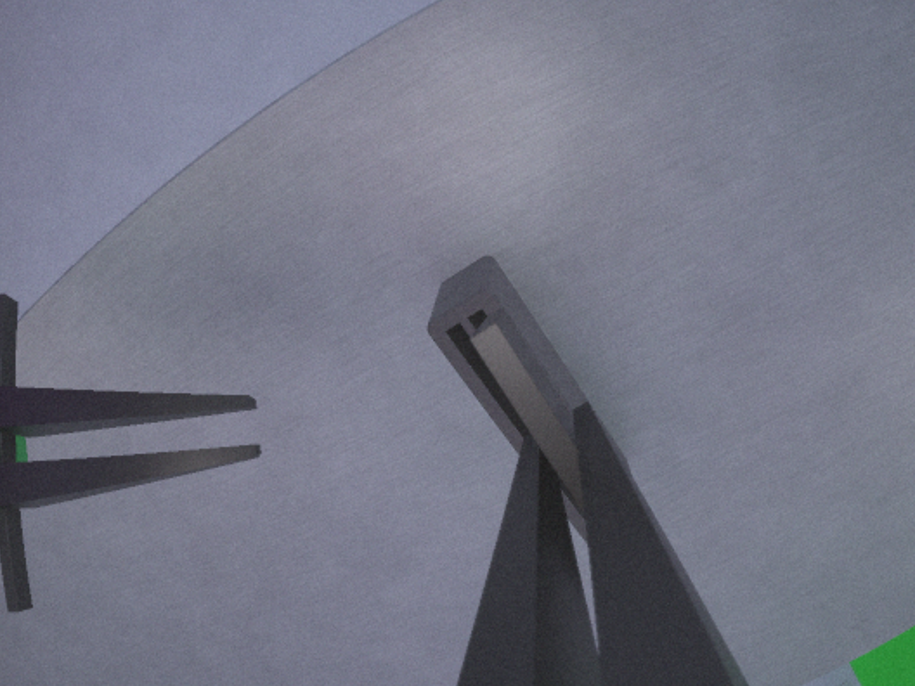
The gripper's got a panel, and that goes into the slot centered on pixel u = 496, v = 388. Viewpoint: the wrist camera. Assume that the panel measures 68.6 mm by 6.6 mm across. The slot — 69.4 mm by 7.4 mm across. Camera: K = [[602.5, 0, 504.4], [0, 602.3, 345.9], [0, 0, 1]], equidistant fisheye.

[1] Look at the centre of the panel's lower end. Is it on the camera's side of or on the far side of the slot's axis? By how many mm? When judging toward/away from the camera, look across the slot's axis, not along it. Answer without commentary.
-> 17 mm to the camera's side

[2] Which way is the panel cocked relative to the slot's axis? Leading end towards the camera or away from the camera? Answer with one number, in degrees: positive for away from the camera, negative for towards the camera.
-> +17
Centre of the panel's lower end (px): [543, 388]
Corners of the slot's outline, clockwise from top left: [445, 331], [459, 323], [543, 439], [529, 447]
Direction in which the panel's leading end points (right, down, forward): [0.01, -0.10, 1.00]
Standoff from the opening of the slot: 39 mm
